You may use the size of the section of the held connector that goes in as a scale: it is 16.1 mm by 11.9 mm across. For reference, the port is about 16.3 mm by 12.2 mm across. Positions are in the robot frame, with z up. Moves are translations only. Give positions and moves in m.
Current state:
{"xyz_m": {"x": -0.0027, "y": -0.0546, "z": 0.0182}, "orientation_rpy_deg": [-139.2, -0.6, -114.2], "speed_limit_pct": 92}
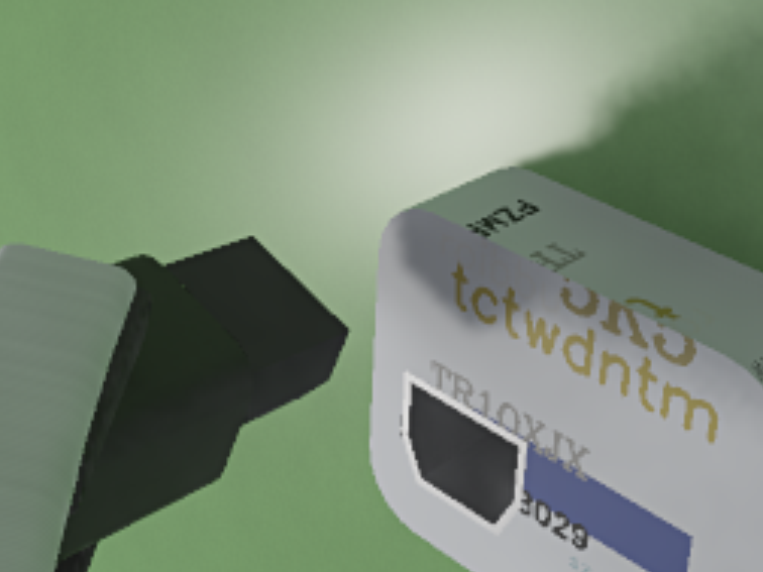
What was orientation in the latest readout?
[-139.2, -0.6, -114.2]
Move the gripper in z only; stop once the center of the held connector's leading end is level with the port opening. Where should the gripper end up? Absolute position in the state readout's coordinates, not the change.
{"x": -0.0027, "y": -0.0546, "z": 0.0056}
